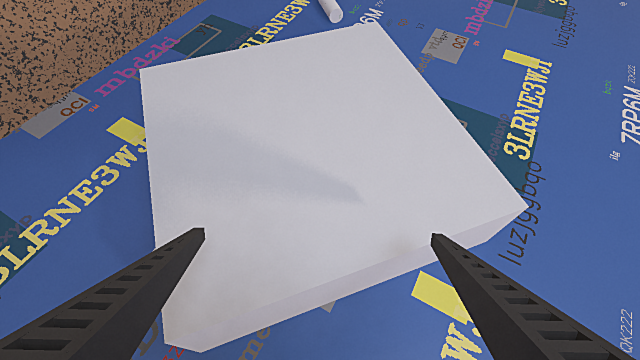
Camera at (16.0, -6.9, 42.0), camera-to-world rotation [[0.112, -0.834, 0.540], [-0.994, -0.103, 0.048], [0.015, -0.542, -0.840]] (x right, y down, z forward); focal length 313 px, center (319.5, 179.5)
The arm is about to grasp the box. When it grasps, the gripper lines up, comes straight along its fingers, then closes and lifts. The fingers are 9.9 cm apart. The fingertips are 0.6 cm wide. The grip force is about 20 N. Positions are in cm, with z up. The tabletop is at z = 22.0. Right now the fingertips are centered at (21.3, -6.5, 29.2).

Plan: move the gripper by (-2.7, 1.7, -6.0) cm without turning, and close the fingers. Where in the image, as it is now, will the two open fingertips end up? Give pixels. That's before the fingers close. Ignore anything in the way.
(192, 318) and (370, 322)

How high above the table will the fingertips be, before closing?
1.2 cm

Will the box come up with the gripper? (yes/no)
no
